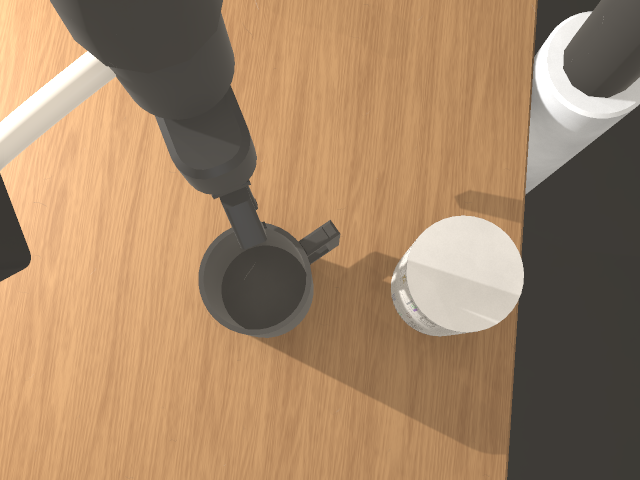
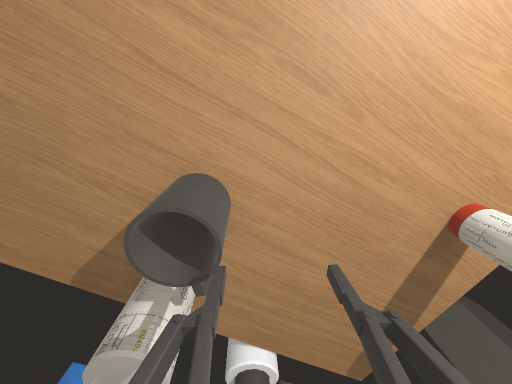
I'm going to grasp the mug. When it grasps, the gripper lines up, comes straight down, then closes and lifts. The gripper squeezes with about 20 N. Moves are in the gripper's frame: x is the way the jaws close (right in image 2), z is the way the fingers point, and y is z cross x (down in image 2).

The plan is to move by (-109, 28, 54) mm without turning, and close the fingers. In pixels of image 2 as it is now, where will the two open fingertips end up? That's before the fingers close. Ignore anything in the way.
(127, 255) and (203, 255)

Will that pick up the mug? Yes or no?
No

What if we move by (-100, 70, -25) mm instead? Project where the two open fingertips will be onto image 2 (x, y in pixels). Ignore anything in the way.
(92, 370) and (197, 367)

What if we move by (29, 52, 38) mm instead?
(260, 283) and (334, 282)
